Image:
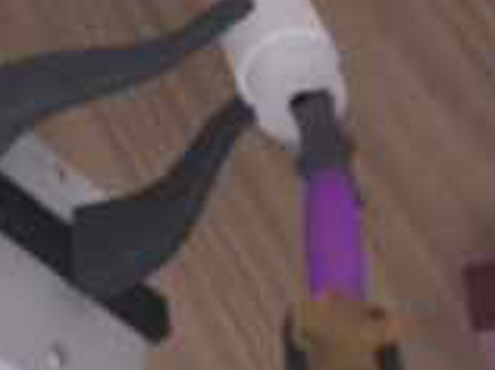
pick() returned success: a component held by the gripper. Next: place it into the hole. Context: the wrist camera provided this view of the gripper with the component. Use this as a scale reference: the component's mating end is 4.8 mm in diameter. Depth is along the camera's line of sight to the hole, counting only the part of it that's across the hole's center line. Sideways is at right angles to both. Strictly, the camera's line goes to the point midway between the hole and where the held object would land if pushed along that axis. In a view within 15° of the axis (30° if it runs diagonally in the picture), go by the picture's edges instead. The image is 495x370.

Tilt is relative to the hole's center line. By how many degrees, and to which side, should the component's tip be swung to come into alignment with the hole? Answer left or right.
16 degrees, left
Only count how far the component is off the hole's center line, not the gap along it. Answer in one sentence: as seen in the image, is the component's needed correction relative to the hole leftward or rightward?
Its needed correction is leftward.
